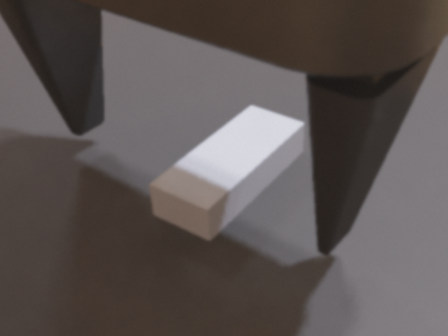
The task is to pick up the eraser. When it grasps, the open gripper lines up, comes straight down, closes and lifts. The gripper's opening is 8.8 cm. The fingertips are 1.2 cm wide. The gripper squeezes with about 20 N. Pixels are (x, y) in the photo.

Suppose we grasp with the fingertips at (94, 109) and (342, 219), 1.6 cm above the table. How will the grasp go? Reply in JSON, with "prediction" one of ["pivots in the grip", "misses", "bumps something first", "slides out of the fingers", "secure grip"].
{"prediction": "misses"}
